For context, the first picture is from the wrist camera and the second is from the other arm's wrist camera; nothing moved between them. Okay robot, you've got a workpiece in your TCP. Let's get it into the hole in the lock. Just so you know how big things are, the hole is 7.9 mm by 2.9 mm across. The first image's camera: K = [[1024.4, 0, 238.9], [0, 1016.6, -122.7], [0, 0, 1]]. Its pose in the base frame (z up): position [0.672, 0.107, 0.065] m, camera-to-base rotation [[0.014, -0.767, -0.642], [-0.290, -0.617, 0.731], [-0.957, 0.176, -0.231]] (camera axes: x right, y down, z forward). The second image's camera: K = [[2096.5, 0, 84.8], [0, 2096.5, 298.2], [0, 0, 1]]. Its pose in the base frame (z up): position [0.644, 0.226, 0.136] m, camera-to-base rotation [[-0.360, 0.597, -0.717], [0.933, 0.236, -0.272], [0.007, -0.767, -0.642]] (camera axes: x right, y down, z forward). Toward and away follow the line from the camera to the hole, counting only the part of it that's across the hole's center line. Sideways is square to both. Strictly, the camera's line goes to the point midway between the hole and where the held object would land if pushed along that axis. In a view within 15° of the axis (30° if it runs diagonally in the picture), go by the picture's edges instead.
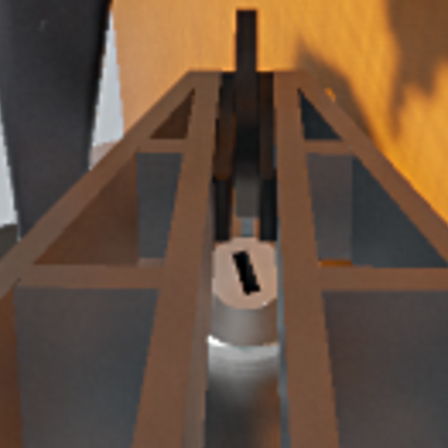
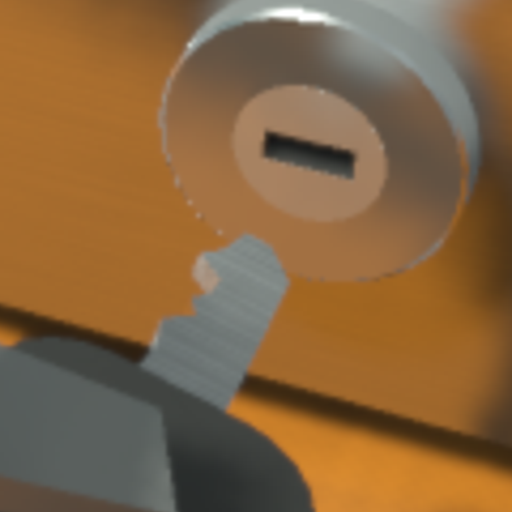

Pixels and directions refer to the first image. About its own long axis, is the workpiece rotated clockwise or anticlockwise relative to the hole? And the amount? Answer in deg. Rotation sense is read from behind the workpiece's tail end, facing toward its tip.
clockwise, 18°
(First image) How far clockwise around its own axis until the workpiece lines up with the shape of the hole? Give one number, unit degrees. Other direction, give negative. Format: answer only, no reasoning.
-18
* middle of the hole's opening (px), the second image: (308, 154)
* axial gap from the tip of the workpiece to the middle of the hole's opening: 13.6 mm
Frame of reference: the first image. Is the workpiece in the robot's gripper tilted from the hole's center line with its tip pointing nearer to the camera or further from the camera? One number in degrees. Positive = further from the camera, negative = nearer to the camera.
-1
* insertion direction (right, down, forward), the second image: [0.39, -0.59, 0.71]
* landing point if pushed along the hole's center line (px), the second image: (308, 154)
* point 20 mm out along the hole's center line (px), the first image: (249, 211)
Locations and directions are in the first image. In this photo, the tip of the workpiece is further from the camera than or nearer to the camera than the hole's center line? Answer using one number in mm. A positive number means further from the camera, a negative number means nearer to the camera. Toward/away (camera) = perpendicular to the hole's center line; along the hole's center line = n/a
0.0
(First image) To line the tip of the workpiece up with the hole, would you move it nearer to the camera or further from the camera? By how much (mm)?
0.0 mm
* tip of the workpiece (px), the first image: (248, 231)
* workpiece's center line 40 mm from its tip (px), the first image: (246, 76)
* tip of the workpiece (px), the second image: (253, 249)
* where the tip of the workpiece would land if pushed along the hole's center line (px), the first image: (246, 272)
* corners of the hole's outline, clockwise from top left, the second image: (264, 129), (356, 151), (353, 179), (262, 157)
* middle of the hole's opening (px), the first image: (246, 272)
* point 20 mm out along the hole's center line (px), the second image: (226, 297)
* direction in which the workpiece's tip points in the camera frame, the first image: [0.01, 0.76, 0.64]
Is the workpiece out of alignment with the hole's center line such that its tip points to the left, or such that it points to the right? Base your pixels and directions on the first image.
right
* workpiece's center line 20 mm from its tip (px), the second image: (169, 408)
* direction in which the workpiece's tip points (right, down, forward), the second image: [0.36, -0.58, 0.73]
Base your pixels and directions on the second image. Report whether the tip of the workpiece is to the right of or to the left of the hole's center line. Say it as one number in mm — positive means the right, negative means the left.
0.0
